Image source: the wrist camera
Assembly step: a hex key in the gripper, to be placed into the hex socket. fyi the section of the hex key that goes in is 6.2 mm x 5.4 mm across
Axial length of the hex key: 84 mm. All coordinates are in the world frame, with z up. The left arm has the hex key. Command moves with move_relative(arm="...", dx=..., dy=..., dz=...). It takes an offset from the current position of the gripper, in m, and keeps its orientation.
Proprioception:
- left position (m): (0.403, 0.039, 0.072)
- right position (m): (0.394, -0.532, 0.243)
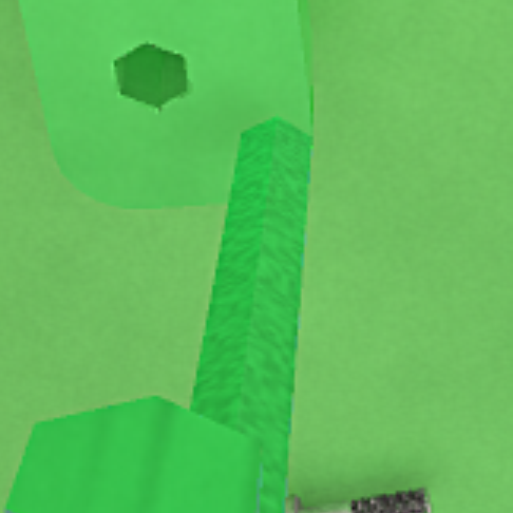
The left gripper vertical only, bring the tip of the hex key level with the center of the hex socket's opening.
move_relative(arm="left", dx=0.000, dy=0.000, dz=-0.008)
